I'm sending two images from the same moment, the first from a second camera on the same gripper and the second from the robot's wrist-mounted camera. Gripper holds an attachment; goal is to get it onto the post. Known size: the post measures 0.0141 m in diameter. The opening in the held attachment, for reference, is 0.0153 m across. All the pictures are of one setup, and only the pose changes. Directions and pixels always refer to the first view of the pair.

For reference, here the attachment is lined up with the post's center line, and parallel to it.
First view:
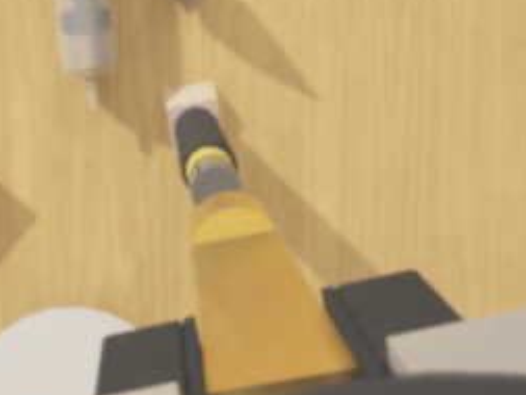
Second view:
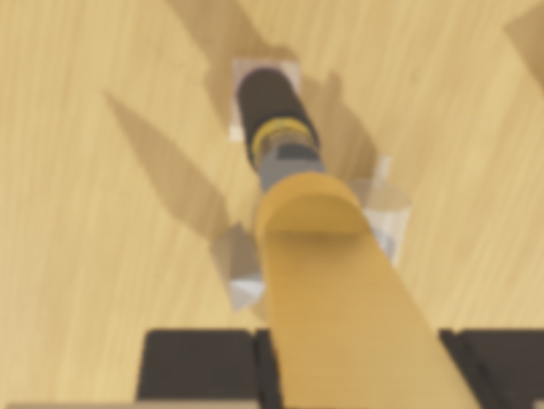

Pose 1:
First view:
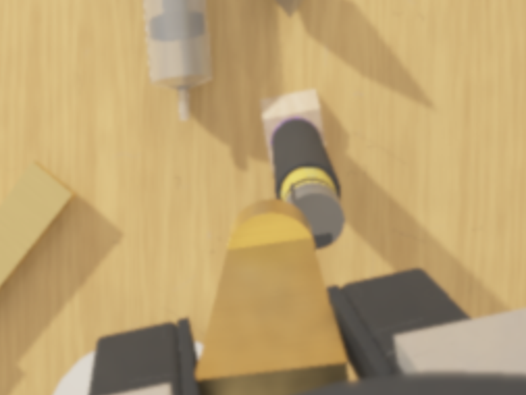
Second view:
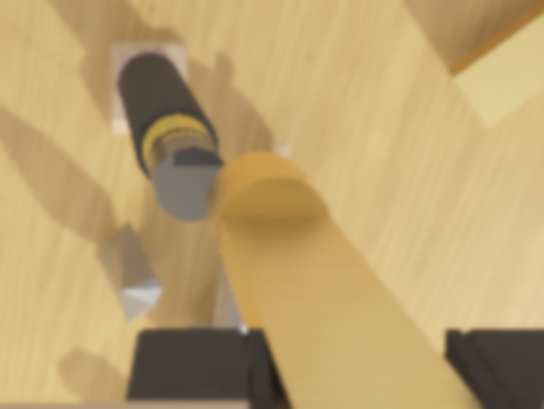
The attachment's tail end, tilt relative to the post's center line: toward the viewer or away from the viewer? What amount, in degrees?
toward, 2.3°
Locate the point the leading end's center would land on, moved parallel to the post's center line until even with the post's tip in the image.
[270, 226]
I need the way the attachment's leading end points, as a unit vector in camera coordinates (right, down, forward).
[0.13, -0.26, 0.96]
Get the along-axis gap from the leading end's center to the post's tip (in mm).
10.9 mm
